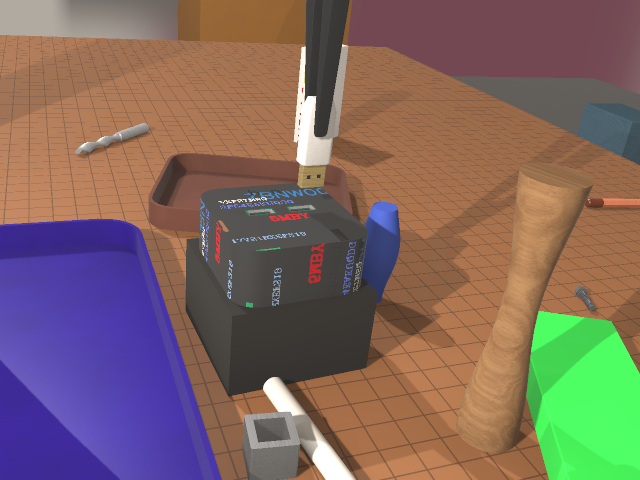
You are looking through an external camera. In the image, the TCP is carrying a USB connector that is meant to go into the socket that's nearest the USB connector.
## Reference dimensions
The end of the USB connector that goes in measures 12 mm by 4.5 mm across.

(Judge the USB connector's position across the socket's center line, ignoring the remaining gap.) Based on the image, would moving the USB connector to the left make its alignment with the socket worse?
No
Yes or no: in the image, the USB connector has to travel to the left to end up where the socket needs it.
Yes
